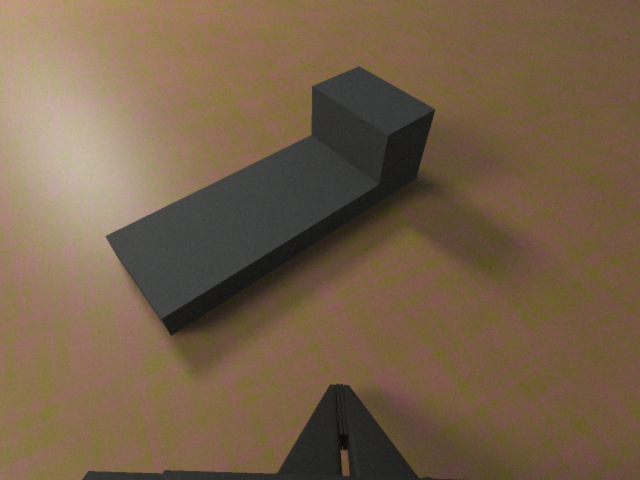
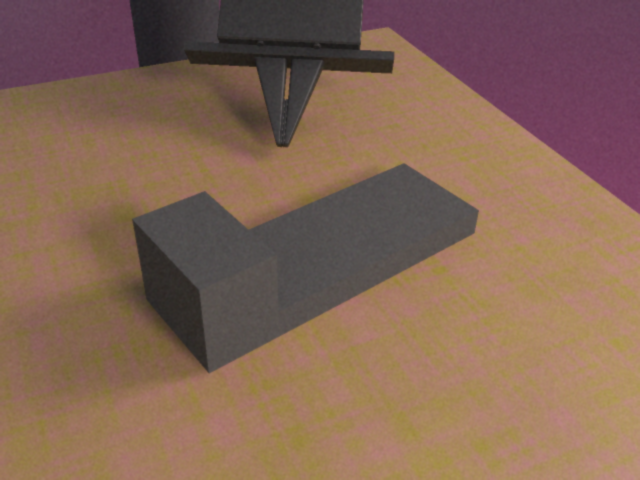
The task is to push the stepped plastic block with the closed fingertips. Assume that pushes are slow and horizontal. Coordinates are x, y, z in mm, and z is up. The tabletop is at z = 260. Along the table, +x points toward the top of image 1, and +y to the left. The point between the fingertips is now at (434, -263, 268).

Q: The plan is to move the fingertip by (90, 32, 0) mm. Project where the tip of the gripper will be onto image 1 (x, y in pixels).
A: (272, 215)

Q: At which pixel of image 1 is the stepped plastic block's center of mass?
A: (309, 177)

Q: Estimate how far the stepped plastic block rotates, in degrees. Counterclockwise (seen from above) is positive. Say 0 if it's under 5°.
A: -18

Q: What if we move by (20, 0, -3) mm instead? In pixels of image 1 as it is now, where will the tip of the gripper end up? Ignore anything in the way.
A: (337, 344)
